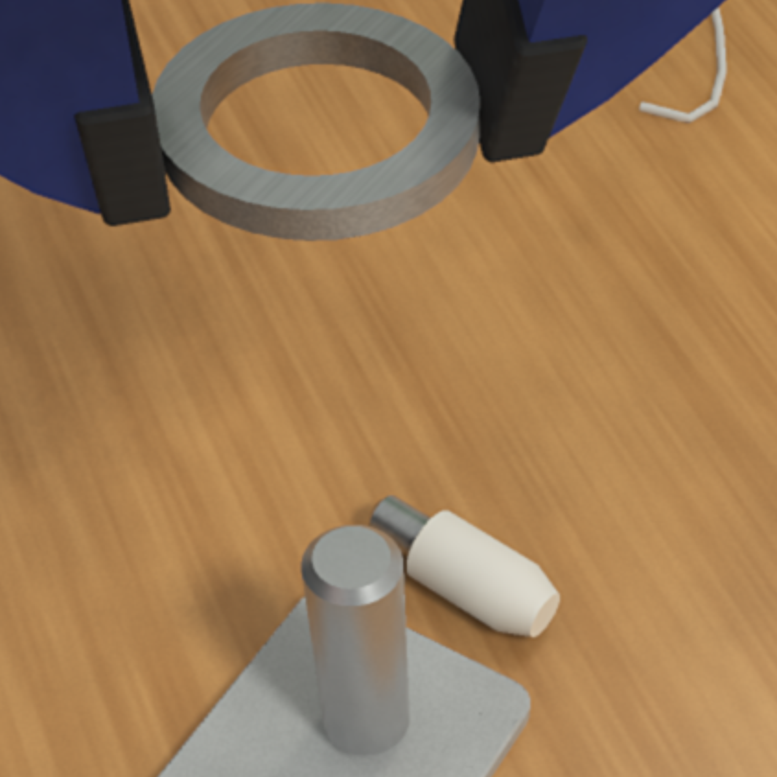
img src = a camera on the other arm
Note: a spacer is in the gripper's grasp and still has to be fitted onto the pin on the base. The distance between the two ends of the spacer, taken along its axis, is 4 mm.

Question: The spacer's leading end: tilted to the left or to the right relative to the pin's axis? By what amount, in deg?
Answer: right, 0.3 degrees
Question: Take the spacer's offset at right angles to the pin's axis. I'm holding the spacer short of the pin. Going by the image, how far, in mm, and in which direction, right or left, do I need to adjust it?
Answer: 0.9 mm, left
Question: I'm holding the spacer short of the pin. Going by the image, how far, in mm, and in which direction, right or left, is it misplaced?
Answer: 0.9 mm, right
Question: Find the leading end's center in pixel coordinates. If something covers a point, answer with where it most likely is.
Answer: (319, 133)
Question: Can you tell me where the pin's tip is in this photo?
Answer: (351, 557)
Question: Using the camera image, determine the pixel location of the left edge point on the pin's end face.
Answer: (312, 560)
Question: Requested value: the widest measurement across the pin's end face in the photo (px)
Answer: 78 px
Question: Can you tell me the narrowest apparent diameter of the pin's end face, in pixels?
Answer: 62 px
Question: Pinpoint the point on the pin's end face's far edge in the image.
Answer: (348, 526)
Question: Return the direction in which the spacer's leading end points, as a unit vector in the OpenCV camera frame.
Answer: [-0.03, 0.53, 0.85]
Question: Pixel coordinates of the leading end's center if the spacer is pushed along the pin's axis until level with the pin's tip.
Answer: (356, 555)
